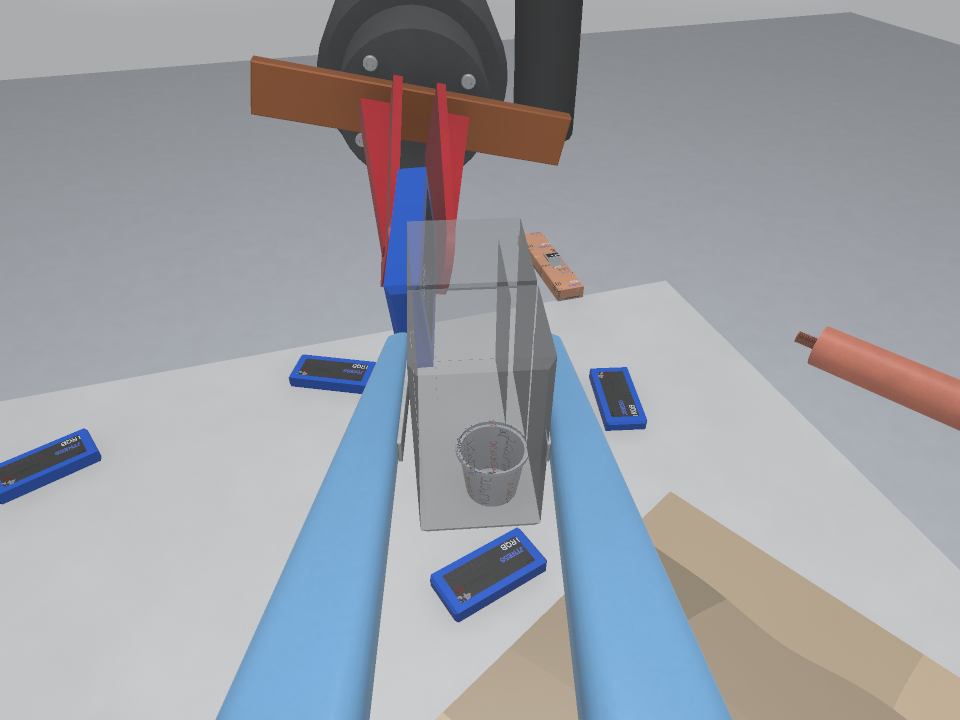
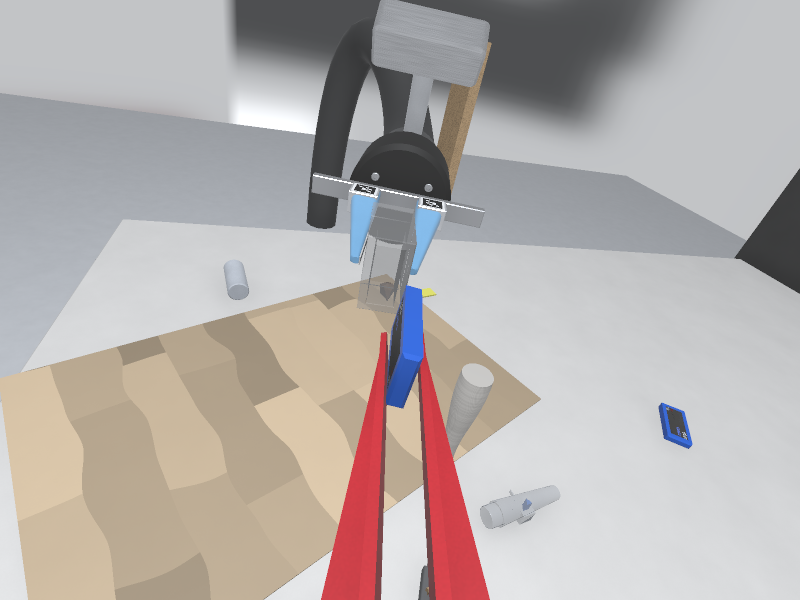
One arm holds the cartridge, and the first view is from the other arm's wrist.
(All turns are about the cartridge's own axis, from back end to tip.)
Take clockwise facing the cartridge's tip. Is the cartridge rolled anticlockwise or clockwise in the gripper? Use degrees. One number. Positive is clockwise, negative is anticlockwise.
-17
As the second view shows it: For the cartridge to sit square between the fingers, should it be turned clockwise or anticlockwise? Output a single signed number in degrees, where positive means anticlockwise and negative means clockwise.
17
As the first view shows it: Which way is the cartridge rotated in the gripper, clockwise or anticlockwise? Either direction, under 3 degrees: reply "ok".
Anticlockwise
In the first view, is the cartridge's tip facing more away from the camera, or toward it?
Toward
